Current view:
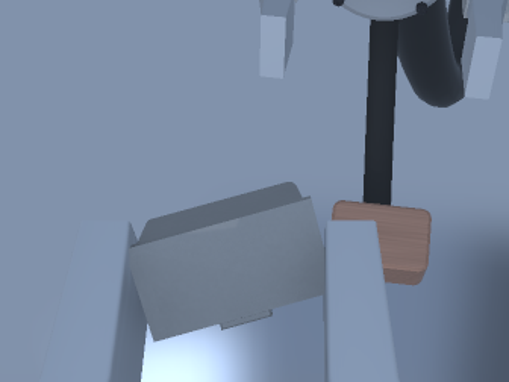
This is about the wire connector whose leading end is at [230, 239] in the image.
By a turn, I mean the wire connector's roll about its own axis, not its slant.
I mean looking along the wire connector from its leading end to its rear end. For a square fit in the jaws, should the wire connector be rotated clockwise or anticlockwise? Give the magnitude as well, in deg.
Anticlockwise, 15°
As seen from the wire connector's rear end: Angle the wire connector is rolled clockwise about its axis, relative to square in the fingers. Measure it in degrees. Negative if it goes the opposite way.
-15
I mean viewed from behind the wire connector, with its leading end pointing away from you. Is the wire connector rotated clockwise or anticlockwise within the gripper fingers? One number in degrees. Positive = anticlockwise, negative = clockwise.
+15
